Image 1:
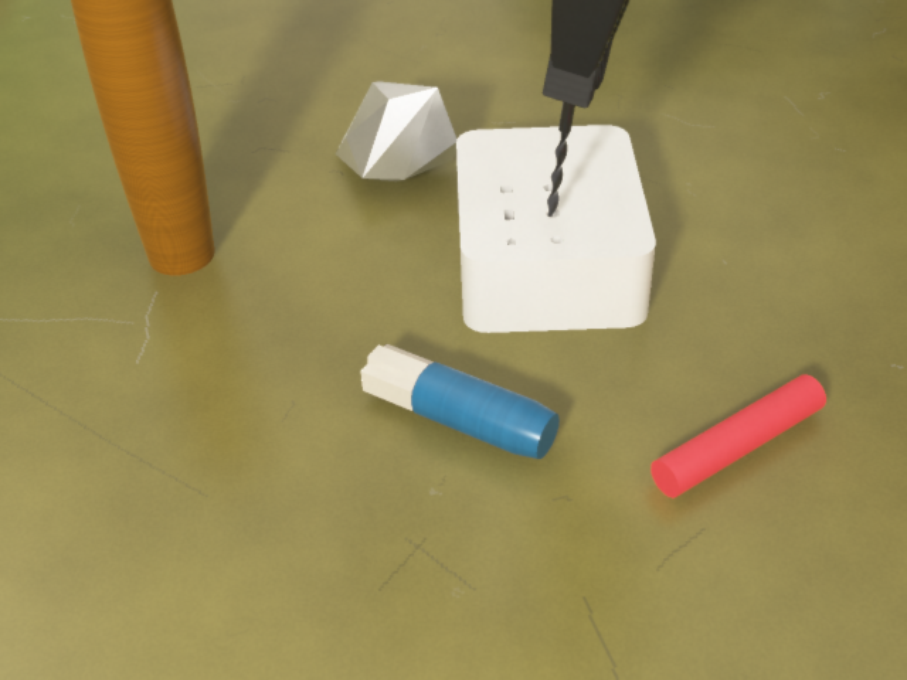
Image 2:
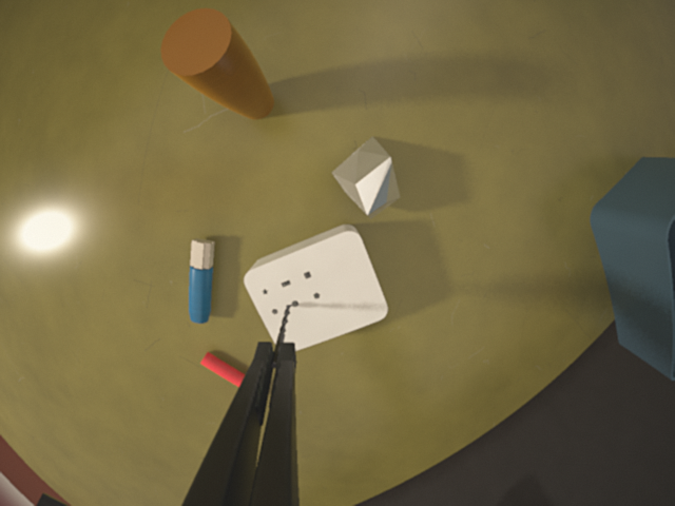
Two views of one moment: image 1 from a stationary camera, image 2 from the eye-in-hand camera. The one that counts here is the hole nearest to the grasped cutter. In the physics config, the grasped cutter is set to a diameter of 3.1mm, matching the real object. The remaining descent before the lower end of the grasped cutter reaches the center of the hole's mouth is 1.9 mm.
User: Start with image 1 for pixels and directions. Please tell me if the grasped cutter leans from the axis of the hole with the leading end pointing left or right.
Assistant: left

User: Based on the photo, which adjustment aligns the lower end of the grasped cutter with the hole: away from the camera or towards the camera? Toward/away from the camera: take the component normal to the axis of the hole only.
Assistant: away

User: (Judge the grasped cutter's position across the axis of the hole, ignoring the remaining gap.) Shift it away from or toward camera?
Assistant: Away

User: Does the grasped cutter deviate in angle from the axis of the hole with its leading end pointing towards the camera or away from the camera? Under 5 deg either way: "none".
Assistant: none
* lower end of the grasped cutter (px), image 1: (550, 213)
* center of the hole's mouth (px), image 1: (552, 213)
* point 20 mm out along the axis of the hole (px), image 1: (555, 148)
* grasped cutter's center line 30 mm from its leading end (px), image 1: (566, 117)
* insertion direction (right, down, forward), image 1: [0.03, 0.75, 0.67]
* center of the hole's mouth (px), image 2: (295, 303)
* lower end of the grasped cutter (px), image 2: (289, 305)
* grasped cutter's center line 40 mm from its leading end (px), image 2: (277, 353)
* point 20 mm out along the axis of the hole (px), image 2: (291, 320)
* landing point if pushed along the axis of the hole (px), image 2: (289, 304)
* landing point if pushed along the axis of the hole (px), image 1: (550, 219)
